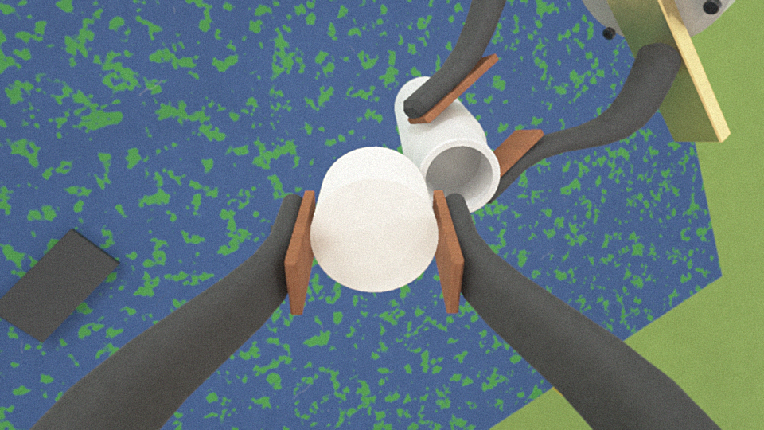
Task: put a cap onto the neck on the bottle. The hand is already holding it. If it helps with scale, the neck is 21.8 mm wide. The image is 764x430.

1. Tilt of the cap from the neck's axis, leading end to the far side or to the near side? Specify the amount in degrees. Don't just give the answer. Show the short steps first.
If it were straight, the cap would be seen about 23° from end-on
It's seen about 23° from end-on
Its back end leans 23 - 23 = 0°
Final answer: 0°

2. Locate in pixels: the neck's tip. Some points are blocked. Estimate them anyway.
[459, 178]

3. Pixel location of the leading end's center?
[374, 198]

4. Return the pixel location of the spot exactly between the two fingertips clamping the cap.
[374, 213]

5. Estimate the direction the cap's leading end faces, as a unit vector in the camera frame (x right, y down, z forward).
[-0.02, -0.42, 0.91]

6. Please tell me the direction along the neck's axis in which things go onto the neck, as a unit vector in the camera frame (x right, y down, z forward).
[-0.02, -0.42, 0.91]

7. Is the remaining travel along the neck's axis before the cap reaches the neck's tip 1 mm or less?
Yes

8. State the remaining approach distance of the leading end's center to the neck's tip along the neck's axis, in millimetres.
0.2 mm

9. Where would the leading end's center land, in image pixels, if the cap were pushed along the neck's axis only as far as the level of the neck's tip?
[374, 197]
